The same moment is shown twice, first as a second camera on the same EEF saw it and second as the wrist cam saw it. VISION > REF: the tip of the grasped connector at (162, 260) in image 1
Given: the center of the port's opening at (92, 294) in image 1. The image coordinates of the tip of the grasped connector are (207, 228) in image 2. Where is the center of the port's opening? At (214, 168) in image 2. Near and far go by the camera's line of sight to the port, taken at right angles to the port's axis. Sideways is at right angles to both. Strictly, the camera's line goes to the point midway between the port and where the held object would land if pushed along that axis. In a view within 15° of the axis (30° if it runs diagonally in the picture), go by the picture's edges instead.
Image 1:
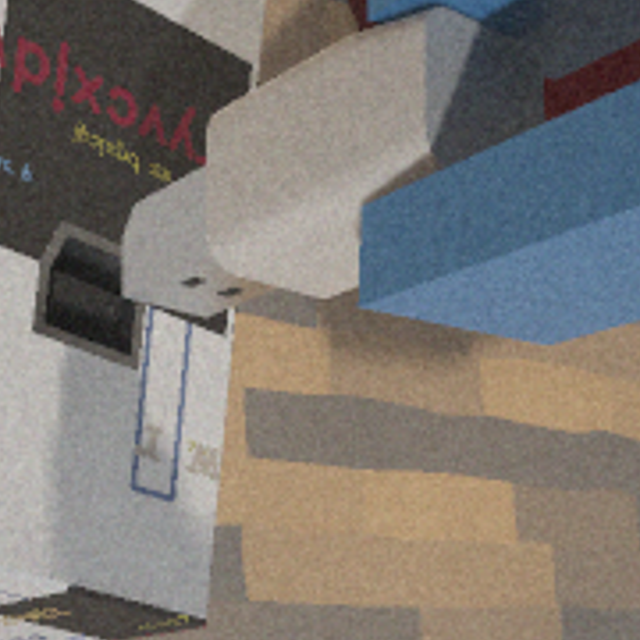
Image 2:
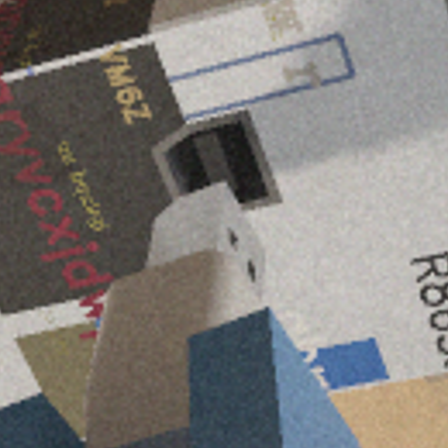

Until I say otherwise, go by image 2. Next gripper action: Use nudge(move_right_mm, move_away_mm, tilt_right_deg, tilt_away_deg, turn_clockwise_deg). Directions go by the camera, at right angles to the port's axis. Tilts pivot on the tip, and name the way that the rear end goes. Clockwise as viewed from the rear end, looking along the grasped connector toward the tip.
nudge(-0.1, 0.0, 0, 0, 8)
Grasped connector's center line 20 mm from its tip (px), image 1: (354, 168)
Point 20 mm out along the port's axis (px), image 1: (260, 213)
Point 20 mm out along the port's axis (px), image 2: (196, 308)
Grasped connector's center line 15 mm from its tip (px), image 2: (192, 342)
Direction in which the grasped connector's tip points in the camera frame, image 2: [0.11, -0.58, 0.81]
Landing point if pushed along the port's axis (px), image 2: (215, 169)
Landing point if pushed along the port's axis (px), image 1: (92, 294)
